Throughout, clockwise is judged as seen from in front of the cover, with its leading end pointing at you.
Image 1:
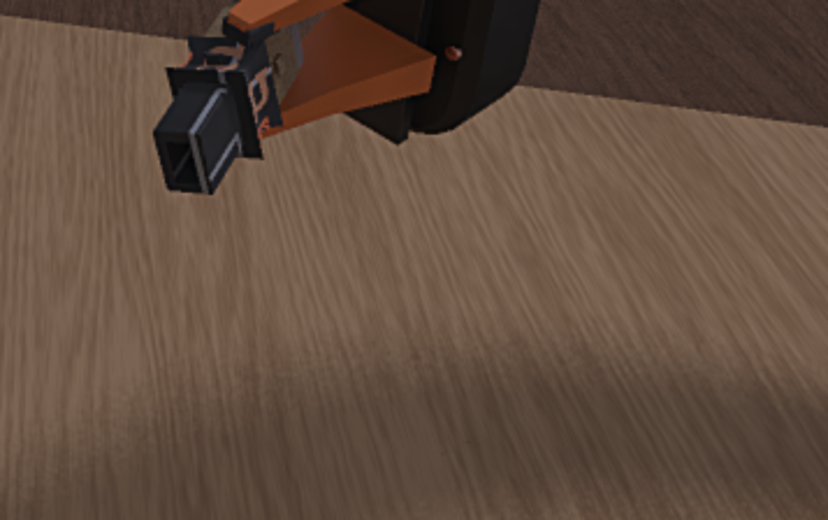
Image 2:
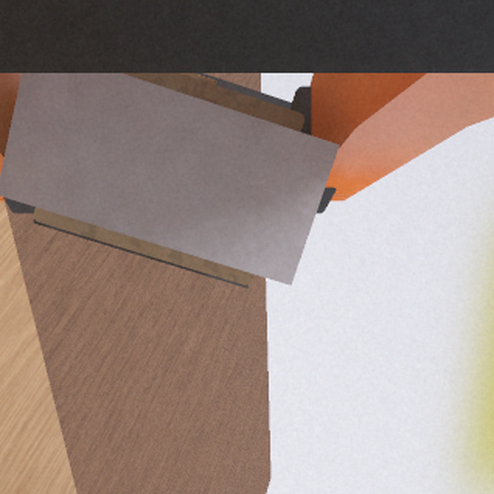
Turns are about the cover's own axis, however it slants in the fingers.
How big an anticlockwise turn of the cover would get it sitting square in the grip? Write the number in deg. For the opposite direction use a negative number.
-17
